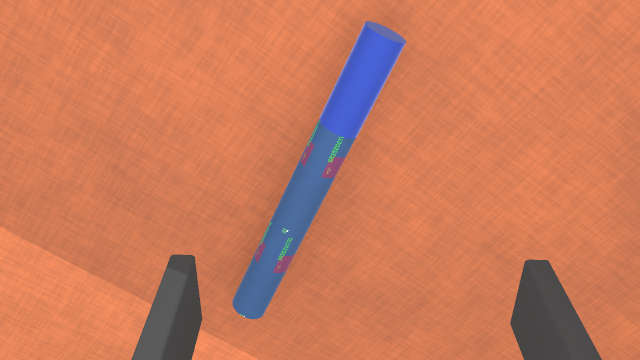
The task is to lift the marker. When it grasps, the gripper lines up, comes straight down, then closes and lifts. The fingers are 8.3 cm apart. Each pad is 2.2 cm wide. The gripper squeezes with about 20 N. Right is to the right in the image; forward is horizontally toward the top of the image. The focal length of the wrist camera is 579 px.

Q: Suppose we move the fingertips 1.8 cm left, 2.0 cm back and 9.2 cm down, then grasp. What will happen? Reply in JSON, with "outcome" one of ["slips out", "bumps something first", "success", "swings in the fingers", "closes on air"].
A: {"outcome": "success"}

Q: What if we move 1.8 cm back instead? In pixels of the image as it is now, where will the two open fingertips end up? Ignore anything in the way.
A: (206, 335) and (505, 340)

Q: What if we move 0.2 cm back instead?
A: (200, 292) and (514, 296)
